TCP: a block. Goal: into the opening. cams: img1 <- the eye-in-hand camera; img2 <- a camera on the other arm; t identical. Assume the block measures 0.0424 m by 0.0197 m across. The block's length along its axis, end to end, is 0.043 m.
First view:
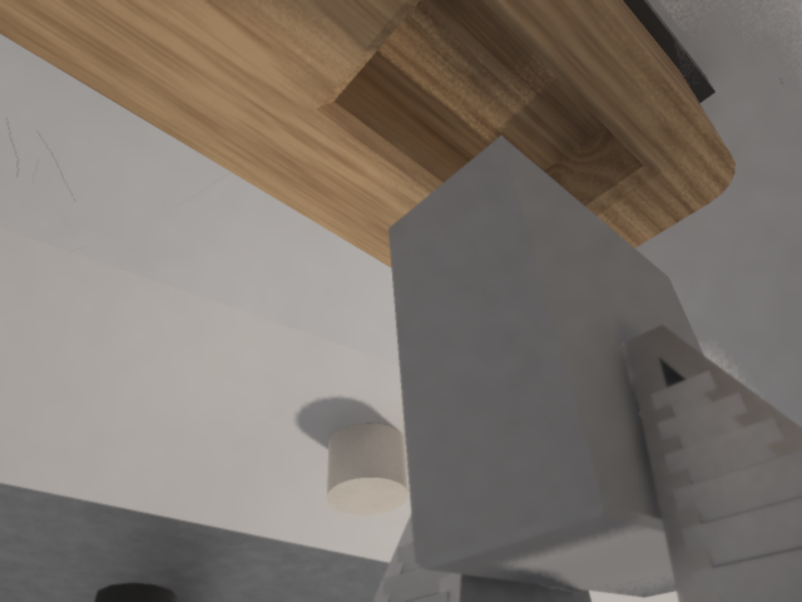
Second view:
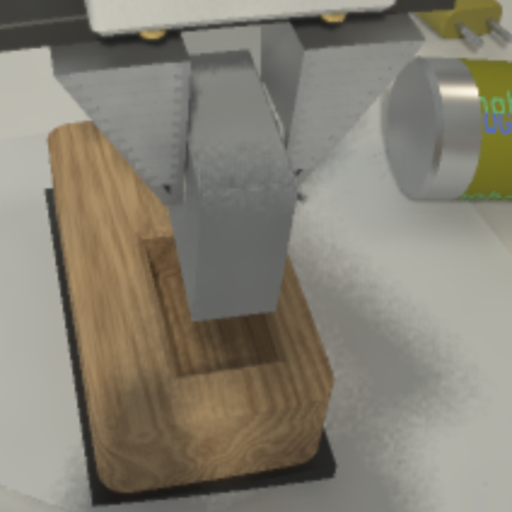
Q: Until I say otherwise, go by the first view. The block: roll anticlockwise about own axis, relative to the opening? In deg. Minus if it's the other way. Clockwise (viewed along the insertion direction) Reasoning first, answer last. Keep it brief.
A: Across its leading end, its midline runs from [491, 282] to [592, 216]
Matched to the opening, that would run from [492, 282] to [591, 215]
So it's rolled about 2° clockwise
Answer: -2
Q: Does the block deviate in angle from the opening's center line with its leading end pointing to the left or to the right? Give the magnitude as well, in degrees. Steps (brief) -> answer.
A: Leading end at [539, 251]
30 mm back along its center line: [594, 444]
If it were straight, that would be at [578, 437]
The difference has a component of 14.3 px to the right
At about 8.98 px/mm, that's 14.3 / 8.98 = 1.6 mm
Its back end leans asin(1.6 / 30) = 3° that way, so its leading end points to the left
Answer: left, 3°
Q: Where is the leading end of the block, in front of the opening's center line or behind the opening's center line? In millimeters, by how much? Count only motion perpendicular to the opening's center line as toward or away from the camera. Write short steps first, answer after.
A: The first view: leading end at [539, 251], opening at [497, 141]
The second view: leading end at [216, 246], opening at [208, 291]
Let g be the gap along the axis, d the offset away from the first view's camera, and s the offset to the right in the first view
s ≈ 3.0 mm
In the first view it looks 16.7 mm out along the axis: 0.57 g + 0.82 d - 0.02 s = 16.7
In the second view it looks 11.0 mm out along the axis: 0.67 g - 0.71 d - 0.22 s = 11.0
Solving: g = 22.5 mm, d = 4.8 mm
Answer: behind, 4.8 mm
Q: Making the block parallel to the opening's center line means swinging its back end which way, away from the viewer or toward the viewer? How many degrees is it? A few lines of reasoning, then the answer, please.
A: If it were straight, the block would be seen about 46° from end-on
It's seen about 51° from end-on
Its back end leans 51 - 46 = 5° away from the viewer, so its leading end points toward the viewer
Answer: toward, 5°
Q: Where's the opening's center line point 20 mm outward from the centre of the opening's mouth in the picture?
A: [511, 221]
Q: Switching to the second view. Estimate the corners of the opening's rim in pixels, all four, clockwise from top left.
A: [142, 234], [234, 221], [280, 356], [177, 372]
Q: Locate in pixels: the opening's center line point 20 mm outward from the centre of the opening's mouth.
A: [210, 237]
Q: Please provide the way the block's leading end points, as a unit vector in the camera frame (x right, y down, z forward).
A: [0.10, 0.65, 0.76]
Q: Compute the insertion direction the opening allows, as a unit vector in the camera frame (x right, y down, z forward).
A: [0.11, 0.72, 0.69]
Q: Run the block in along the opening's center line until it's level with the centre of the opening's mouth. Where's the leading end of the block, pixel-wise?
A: [213, 307]
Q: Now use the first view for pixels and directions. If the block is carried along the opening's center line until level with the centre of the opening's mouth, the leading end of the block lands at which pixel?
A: [519, 160]
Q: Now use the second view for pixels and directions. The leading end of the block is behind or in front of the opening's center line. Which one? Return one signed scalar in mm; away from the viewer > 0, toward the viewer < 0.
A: -5.4
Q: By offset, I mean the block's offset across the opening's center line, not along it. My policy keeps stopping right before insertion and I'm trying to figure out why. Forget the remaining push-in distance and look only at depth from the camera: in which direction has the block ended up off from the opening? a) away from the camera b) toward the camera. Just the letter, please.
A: b
